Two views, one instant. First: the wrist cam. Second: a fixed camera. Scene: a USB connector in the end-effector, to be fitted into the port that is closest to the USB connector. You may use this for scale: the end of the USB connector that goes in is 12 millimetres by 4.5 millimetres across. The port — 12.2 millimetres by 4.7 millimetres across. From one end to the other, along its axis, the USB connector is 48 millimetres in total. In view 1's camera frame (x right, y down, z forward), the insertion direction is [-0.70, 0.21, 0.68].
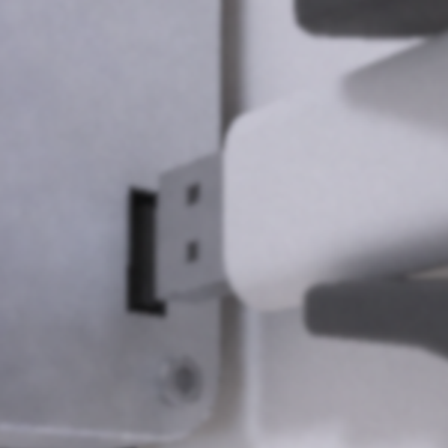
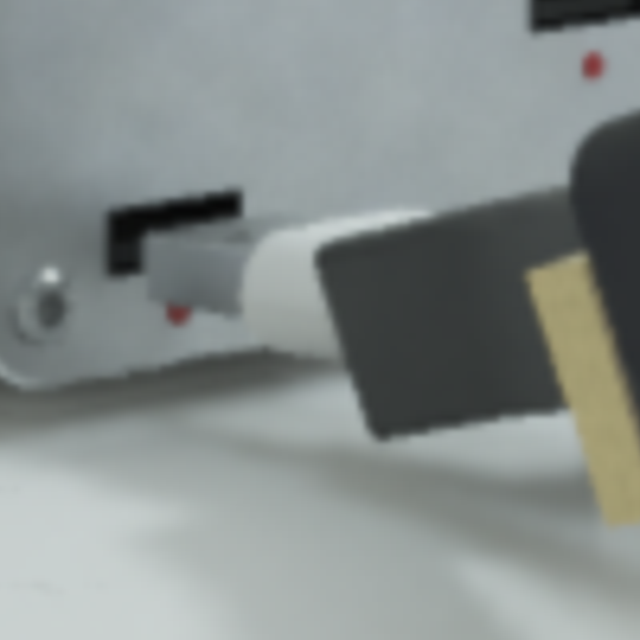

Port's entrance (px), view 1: [147, 251]
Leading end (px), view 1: [175, 239]
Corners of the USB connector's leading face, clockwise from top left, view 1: [156, 173], [195, 182], [194, 305], [154, 299]
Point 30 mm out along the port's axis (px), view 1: [367, 179]
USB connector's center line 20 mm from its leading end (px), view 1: [318, 192]
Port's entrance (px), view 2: [175, 233]
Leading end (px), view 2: [211, 255]
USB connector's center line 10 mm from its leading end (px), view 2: [316, 274]
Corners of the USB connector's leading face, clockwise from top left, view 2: [142, 233], [278, 210], [279, 277], [143, 301]
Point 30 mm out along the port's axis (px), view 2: [495, 286]
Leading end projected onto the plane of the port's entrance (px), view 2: [185, 251]
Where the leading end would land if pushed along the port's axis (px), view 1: [159, 244]
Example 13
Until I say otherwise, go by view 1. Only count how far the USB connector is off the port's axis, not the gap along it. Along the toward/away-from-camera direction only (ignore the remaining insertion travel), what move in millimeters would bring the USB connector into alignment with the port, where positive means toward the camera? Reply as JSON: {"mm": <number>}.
{"mm": 2}
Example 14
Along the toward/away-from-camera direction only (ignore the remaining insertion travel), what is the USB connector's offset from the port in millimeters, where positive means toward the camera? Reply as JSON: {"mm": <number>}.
{"mm": -2}
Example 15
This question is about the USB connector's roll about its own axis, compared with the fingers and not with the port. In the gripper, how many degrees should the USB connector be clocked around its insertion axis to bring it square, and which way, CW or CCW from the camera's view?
11° CCW
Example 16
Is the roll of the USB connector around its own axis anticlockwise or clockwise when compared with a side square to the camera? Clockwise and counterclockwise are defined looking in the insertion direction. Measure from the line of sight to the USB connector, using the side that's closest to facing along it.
Clockwise
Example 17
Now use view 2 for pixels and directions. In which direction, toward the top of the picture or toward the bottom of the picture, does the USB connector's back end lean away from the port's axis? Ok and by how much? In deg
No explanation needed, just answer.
0 degrees
